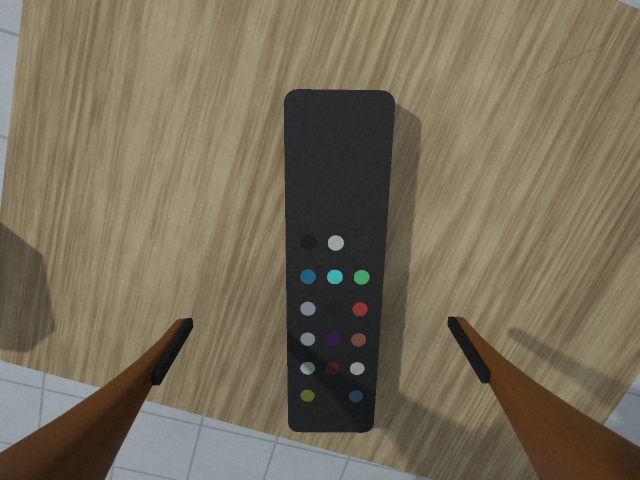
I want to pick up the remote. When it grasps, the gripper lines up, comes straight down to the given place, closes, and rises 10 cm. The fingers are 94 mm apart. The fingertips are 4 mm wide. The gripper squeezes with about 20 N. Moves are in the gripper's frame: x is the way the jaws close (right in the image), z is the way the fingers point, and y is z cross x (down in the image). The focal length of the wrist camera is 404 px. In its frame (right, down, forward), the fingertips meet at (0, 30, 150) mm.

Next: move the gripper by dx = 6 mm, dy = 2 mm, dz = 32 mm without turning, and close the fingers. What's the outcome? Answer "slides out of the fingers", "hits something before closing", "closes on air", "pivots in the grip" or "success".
closes on air
